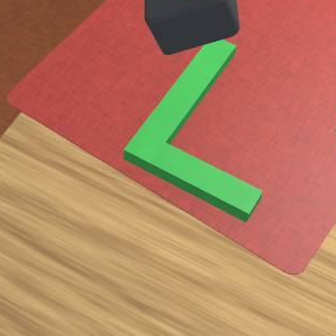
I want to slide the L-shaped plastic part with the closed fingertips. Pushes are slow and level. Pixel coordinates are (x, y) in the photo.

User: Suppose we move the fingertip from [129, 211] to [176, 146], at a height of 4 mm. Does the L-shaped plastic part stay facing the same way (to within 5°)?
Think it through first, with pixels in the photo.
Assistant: In the photo, it goes mostly up.
The center of mass is at [190, 128].
The push's line passes through the center of mass.
Pushing up, through the center of mass, slides it with almost no turn.
Answer: Yes
